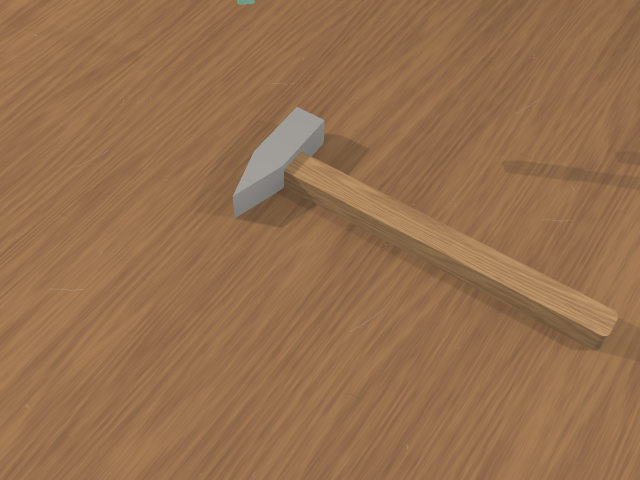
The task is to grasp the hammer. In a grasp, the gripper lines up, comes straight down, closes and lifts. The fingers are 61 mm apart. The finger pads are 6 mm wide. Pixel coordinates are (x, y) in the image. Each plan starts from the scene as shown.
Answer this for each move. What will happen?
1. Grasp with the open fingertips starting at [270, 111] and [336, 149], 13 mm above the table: It's held firmly, and lifts cleanly.
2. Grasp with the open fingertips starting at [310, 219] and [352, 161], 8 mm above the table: It's held firmly, and lifts cleanly.
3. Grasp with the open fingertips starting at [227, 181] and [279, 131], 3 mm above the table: The fingers miss it, and close on air.
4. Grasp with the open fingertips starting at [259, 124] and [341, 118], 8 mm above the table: It slips out as the fingers close.
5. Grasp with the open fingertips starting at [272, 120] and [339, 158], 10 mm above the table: It's held firmly, and lifts cleanly.
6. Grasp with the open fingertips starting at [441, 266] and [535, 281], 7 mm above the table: A finger hits the hammer on the way in.
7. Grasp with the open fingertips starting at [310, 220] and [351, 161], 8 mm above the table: It's held firmly, and lifts cleanly.
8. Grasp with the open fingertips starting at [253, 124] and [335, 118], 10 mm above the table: It slips out as the fingers close.
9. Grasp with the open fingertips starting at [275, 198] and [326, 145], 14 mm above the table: It's held firmly, and lifts cleanly.
